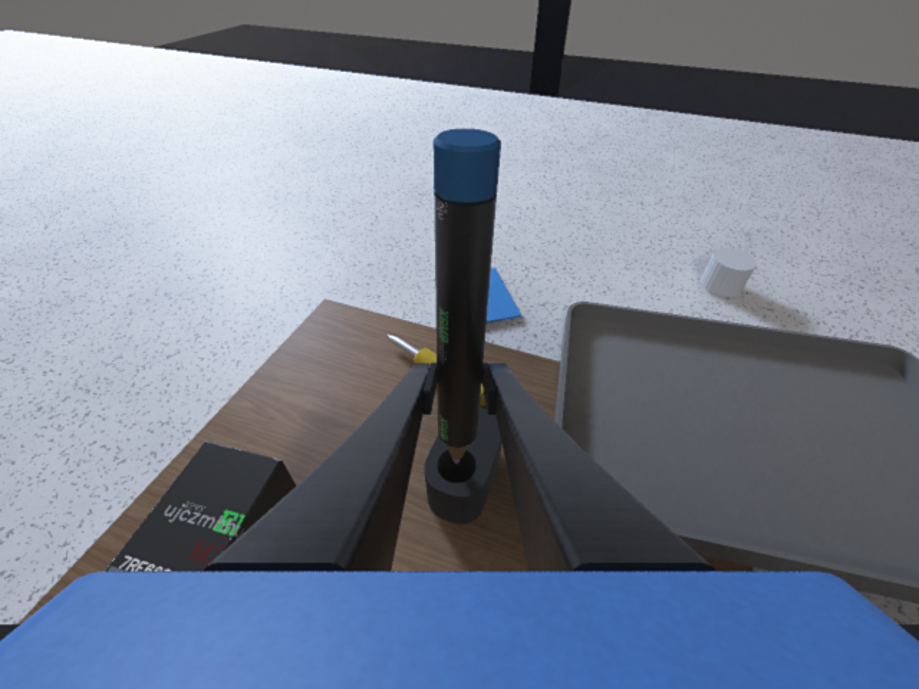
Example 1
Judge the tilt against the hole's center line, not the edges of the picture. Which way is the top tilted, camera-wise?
Away from the camera.
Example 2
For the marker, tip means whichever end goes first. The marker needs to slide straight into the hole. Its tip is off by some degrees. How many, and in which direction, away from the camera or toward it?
4 degrees, toward the camera.
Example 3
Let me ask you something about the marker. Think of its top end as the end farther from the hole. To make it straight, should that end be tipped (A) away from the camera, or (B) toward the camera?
B
